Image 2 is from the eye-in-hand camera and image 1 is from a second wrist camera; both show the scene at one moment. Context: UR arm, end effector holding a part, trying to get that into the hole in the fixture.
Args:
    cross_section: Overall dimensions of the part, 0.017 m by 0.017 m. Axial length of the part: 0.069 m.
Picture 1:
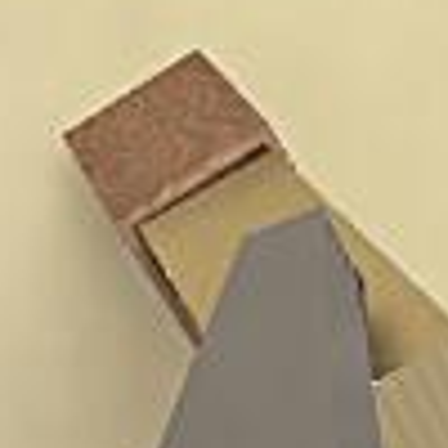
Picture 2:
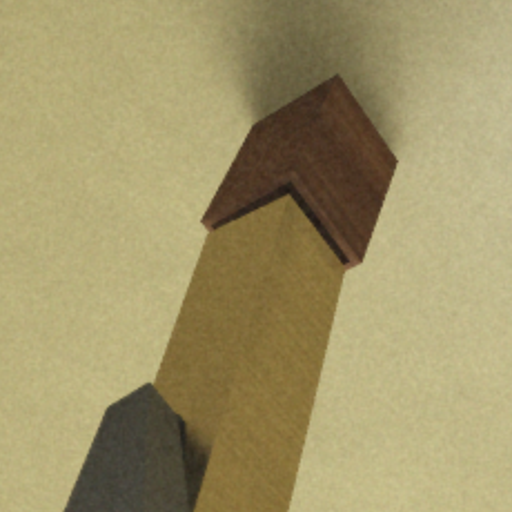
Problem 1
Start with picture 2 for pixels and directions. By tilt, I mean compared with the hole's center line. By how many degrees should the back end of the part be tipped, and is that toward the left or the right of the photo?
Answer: 5.0°, toward the left.
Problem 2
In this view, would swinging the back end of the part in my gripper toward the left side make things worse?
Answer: No
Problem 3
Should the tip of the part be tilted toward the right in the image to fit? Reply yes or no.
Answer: yes
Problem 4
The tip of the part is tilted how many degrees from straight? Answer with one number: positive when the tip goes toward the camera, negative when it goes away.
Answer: +3.4°
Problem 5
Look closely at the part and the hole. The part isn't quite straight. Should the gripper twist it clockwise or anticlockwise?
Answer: anticlockwise
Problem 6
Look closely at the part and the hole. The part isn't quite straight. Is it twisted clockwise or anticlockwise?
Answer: clockwise
